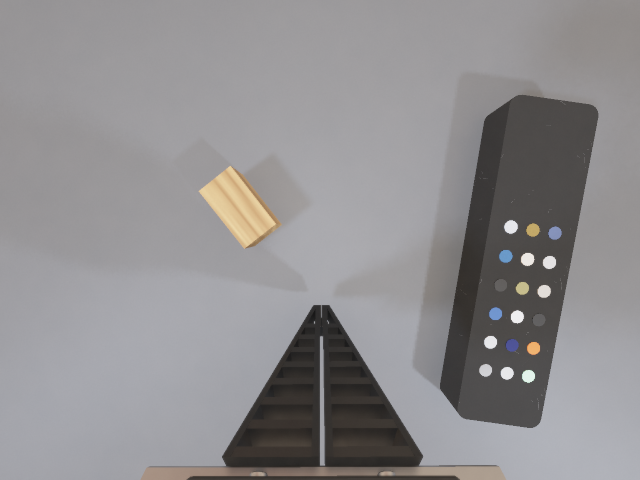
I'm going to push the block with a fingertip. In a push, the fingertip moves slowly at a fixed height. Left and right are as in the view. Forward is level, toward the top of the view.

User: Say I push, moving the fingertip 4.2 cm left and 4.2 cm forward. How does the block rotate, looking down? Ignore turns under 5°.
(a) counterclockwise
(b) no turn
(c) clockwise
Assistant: c
